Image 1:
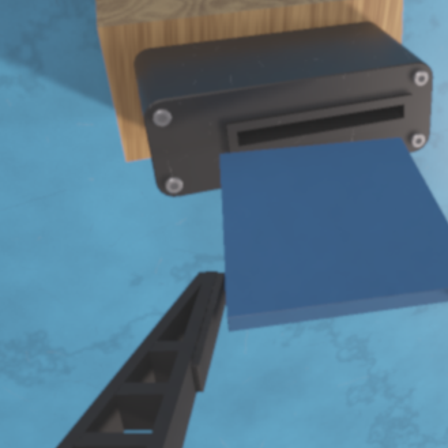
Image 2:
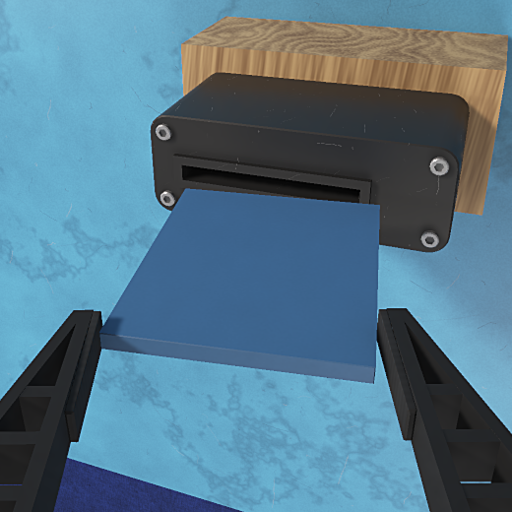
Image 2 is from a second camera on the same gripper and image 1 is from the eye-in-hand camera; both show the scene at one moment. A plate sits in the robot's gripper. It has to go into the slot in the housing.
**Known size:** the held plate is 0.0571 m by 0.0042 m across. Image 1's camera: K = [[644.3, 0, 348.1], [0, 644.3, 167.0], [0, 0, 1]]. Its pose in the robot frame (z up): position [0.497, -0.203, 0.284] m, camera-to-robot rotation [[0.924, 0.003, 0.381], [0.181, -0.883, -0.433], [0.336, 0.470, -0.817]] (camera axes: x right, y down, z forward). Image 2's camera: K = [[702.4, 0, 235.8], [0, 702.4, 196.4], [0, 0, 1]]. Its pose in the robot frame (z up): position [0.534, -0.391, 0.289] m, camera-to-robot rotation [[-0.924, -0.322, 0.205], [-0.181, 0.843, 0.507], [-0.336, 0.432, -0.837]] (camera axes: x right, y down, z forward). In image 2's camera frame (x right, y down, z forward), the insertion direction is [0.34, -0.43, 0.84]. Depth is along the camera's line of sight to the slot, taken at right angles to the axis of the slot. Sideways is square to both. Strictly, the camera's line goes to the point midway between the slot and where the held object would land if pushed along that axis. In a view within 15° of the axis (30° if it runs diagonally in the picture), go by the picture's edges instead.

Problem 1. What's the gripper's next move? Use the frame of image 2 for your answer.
Tilt the plate's tail end 7° left and 5° to the far side, pivoting on its leading end. Shift the plate 6.3 mm left and 5.4 mm to the far side. Then slide it straight in.
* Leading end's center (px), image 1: (312, 151)
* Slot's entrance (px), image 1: (324, 124)
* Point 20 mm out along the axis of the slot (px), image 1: (343, 151)
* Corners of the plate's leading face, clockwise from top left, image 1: (219, 153), (400, 136), (400, 148), (220, 165)
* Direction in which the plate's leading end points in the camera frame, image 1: [-0.19, -0.50, 0.84]
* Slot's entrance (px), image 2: (267, 184)
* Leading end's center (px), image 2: (280, 202)
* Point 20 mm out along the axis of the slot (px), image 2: (246, 213)
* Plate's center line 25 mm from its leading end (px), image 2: (267, 244)
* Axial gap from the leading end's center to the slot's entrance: 13.4 mm
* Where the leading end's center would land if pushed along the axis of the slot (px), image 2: (292, 183)
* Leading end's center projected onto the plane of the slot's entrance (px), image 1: (300, 132)
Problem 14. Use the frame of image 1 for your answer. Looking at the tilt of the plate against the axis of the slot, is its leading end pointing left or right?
Right
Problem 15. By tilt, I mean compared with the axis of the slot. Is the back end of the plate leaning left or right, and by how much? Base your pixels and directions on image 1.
Left, 8°
